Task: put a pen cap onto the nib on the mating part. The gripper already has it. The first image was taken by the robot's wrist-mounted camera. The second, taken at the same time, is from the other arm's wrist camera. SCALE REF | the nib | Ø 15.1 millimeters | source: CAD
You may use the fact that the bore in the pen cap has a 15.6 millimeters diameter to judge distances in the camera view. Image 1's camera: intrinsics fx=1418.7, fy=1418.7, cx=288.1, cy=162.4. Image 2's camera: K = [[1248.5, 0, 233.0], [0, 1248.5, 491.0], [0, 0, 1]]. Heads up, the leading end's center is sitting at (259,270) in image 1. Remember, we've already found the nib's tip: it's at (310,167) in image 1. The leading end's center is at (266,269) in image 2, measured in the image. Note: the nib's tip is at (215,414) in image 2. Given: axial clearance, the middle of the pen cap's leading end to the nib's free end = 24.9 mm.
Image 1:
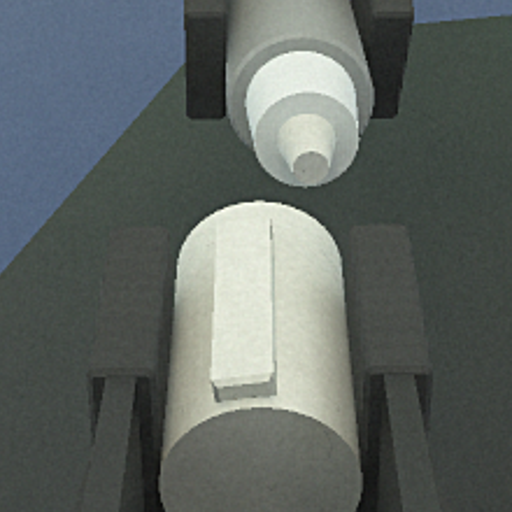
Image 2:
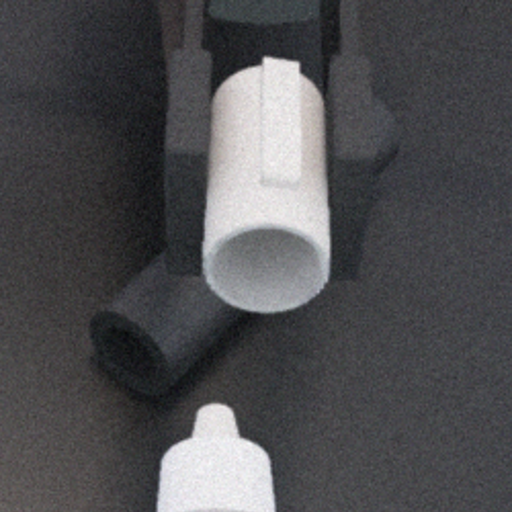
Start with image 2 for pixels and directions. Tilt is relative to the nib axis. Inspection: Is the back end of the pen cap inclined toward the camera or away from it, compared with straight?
The back end is inclined 3° away from the camera.

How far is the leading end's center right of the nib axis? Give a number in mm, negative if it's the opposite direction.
7

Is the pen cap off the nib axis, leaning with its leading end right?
No

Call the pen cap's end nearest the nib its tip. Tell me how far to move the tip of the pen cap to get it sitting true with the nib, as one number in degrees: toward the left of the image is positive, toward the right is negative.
-2°
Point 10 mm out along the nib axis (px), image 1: (316,205)
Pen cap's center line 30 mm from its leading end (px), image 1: (260,457)
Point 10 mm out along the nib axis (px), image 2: (215,354)
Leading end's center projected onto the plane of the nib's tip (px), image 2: (271,414)
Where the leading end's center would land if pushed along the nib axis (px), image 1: (252,167)
